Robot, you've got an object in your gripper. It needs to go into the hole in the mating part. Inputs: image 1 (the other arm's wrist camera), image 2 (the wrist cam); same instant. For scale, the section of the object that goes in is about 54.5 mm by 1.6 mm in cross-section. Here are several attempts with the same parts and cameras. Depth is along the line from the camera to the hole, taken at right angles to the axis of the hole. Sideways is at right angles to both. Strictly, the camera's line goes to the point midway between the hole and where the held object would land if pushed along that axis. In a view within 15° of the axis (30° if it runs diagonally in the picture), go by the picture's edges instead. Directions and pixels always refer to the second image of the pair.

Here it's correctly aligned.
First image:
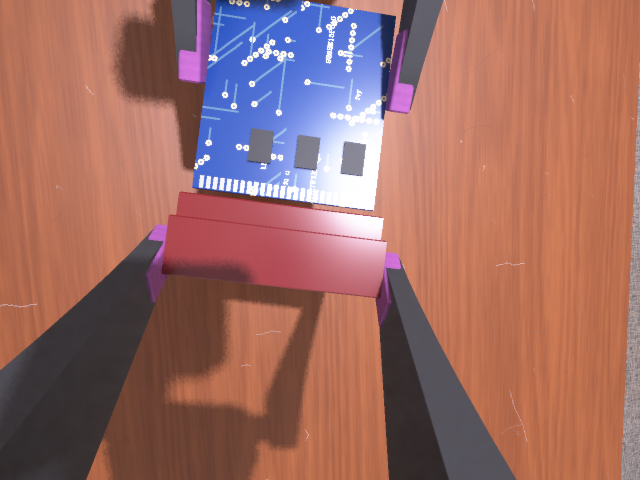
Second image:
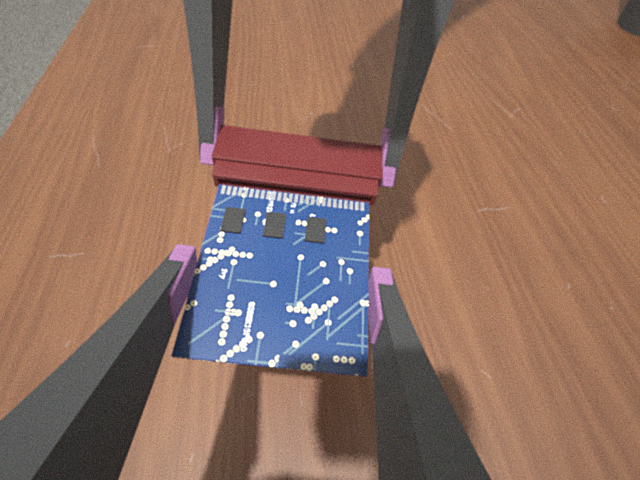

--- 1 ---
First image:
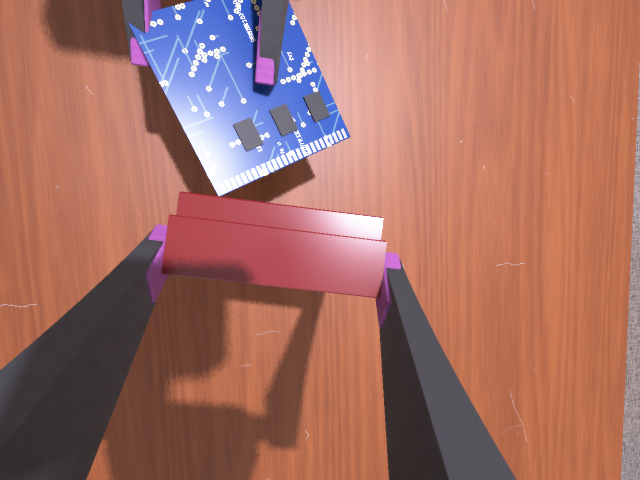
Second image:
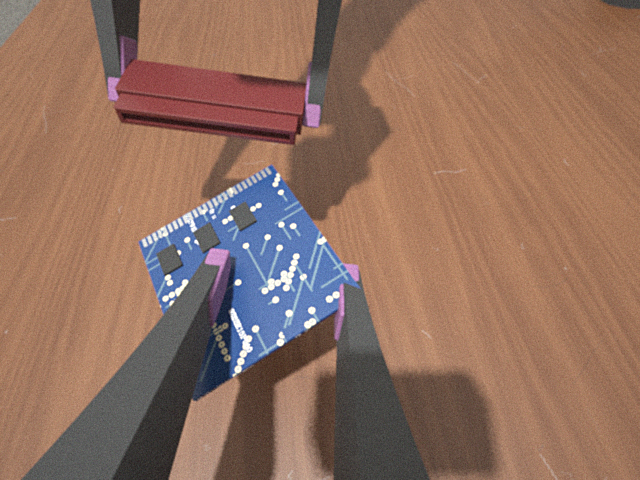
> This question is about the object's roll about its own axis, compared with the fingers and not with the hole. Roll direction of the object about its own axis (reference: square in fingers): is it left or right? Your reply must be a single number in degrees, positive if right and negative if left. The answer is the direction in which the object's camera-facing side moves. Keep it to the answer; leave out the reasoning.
-20
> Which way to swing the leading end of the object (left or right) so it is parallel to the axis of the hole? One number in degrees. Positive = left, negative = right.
-28
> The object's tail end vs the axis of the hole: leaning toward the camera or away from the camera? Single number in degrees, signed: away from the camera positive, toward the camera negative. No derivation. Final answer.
-20
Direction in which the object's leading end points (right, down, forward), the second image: [-0.49, -0.70, 0.51]

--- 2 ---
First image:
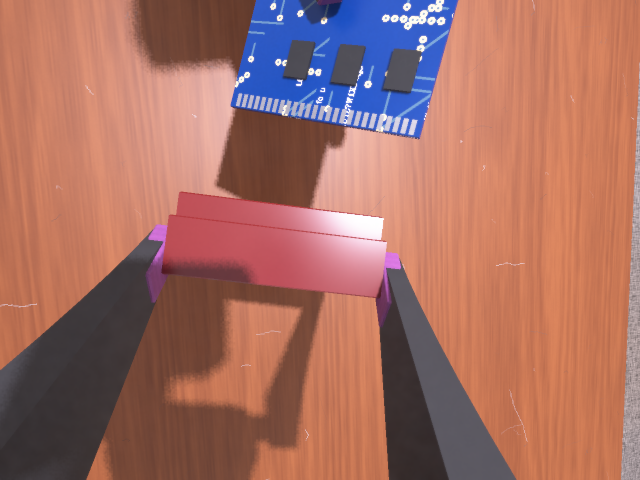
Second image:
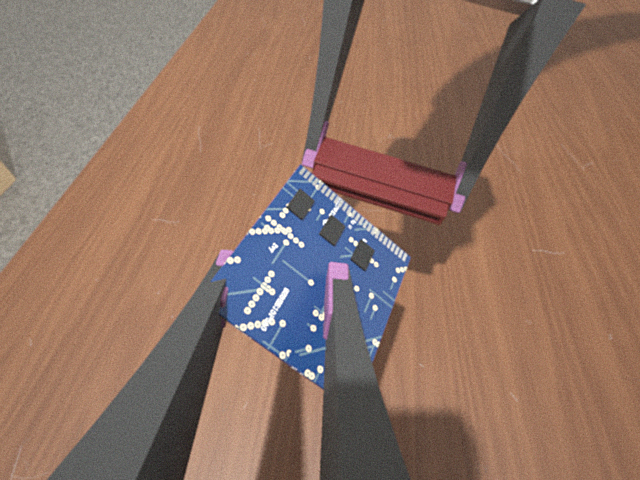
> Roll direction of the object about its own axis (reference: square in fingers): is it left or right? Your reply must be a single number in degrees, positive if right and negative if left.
+26
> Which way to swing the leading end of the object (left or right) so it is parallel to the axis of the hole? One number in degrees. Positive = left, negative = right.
+8
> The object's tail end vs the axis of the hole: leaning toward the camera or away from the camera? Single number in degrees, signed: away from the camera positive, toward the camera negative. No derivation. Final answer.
-6
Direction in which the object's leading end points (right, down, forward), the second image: [0.41, -0.69, 0.59]

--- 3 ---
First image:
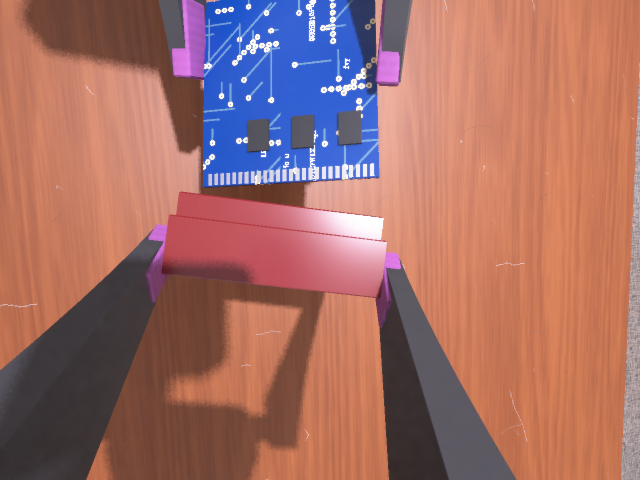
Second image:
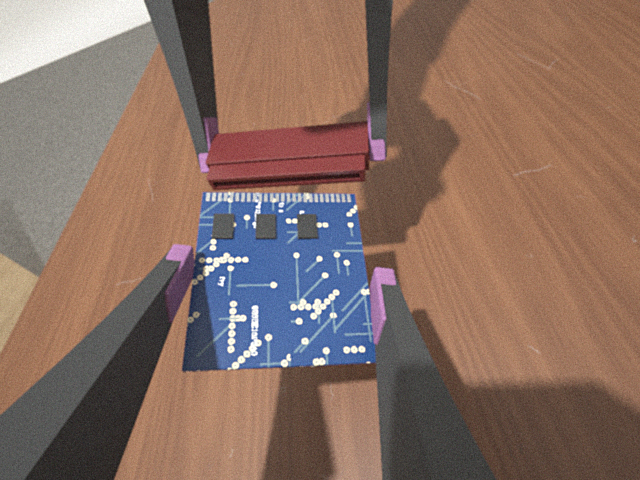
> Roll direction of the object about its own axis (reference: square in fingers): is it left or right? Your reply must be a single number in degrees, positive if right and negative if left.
0
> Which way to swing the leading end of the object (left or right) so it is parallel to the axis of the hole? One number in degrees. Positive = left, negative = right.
-8
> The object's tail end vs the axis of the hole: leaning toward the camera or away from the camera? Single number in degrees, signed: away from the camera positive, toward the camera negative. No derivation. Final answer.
+1
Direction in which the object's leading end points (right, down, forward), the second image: [-0.07, -0.86, 0.51]

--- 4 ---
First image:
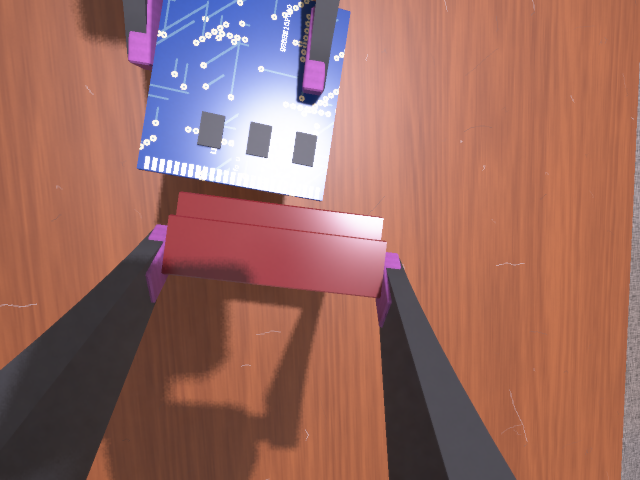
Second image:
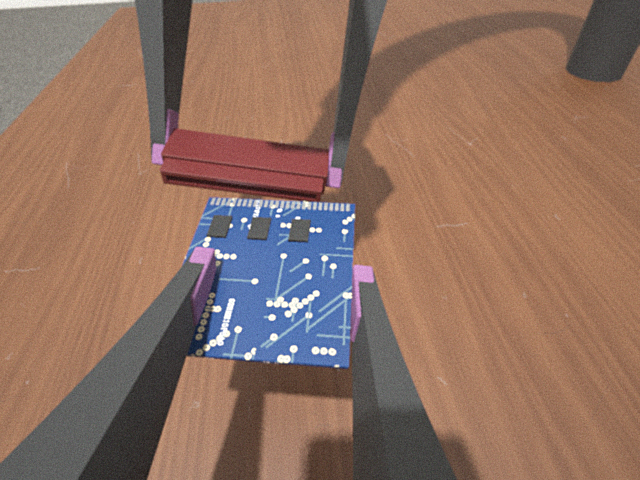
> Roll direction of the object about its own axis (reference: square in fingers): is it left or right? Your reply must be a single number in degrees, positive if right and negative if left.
-7
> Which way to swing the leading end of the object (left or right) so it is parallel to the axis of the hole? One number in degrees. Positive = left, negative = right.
+2
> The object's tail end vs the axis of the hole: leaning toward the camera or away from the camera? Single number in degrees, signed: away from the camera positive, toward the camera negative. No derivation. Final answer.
0
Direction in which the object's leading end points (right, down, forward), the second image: [0.09, -0.76, 0.64]
